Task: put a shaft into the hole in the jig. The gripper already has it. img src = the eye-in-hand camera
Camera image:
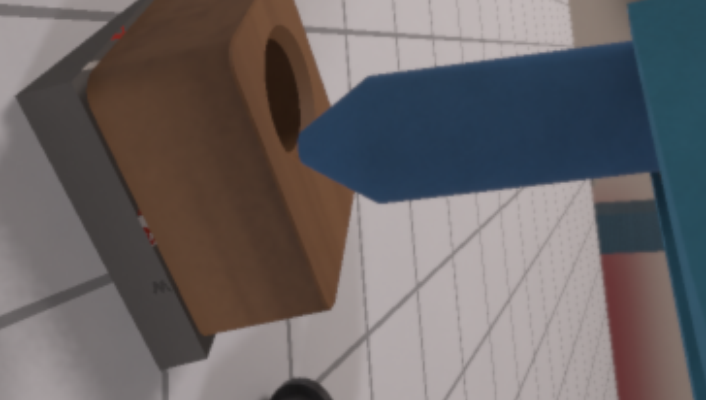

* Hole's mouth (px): (291, 92)
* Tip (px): (303, 147)
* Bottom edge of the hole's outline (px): (301, 150)
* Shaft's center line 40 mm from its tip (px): (606, 109)
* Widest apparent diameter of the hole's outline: 115 px
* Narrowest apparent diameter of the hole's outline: 38 px
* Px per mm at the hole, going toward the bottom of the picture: 6.3
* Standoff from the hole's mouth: 7 mm
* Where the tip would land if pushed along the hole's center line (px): (255, 157)

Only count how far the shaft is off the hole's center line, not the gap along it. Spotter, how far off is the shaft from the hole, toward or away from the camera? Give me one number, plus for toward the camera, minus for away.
+19 mm

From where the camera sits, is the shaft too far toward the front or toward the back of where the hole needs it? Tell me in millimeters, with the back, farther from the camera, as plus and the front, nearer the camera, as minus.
-19 mm

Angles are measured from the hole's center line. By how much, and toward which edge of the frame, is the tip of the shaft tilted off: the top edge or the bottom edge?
4.6° toward the top edge

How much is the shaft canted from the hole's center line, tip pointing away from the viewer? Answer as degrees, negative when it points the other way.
1.9

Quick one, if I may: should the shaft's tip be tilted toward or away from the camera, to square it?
Toward
